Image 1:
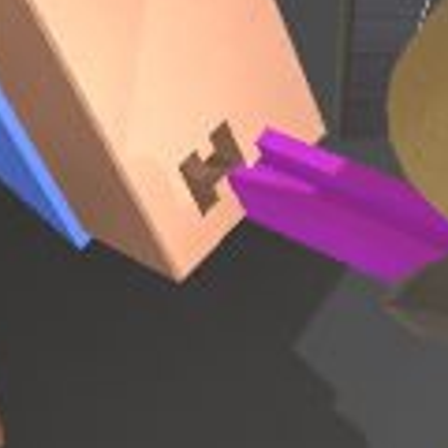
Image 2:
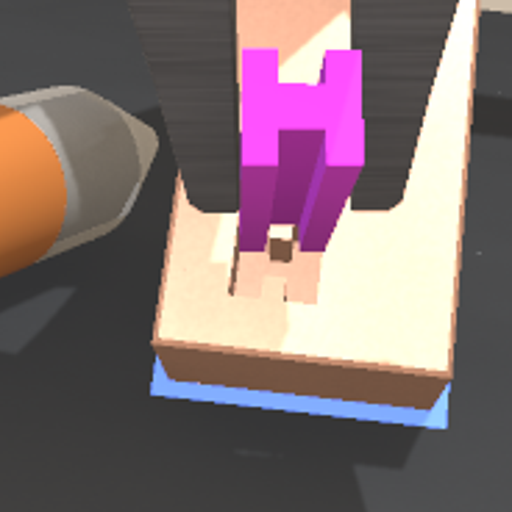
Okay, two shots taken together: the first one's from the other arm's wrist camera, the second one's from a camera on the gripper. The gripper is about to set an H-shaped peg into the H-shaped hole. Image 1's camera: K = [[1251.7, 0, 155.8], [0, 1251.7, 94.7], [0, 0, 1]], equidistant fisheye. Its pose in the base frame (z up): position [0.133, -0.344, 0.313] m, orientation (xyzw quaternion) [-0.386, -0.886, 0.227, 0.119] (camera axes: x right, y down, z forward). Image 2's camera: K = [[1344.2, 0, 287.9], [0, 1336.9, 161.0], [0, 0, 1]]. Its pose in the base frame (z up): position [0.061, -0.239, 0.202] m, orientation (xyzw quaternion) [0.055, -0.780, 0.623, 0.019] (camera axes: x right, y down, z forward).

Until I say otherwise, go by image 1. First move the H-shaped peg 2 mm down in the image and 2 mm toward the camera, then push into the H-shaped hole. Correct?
Not yet. That move goes the wrong way. Swing the H-shaped peg's rear end 7° toward the camera, pivoting on its tip. Twist it 7° clockwise, as seen from its rear end. Shift the H-shaped peg 2 mm down in the image and 2 mm away from the camera. Then guide it straight in.

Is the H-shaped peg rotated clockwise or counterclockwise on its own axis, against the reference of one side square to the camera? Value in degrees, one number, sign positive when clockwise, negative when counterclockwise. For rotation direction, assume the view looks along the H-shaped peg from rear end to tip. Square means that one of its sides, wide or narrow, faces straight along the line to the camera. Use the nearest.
24
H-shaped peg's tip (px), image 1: (257, 172)
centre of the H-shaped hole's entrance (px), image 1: (214, 168)
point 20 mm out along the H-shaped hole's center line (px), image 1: (319, 212)
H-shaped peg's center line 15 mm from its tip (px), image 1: (347, 212)
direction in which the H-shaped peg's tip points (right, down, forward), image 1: [-0.72, -0.29, 0.63]
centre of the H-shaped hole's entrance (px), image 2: (277, 257)
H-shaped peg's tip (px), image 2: (282, 209)
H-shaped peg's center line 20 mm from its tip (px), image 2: (289, 171)
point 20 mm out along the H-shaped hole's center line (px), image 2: (276, 203)
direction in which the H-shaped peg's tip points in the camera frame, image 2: [-0.04, 0.21, 0.98]
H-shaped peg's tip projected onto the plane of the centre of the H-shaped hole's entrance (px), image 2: (282, 234)
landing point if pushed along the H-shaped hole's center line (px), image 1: (208, 153)

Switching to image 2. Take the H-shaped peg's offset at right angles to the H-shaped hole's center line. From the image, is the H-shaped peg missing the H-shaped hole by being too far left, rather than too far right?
No
